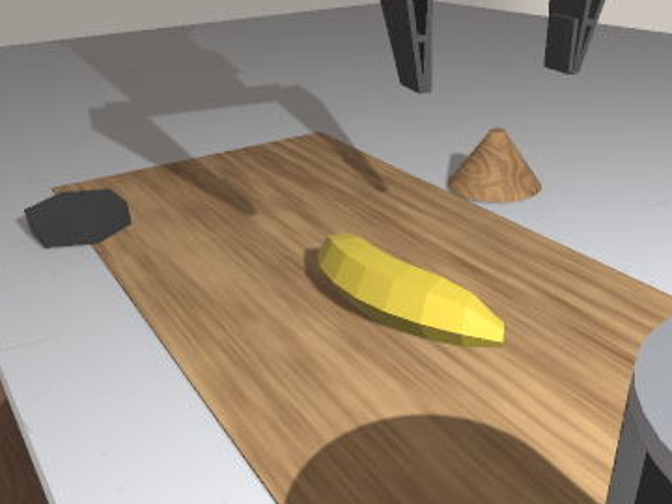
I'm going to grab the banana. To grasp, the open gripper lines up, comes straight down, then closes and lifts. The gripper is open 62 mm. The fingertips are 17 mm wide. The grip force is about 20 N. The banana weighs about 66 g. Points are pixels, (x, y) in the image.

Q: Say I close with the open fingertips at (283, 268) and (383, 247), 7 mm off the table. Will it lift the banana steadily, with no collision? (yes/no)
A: yes
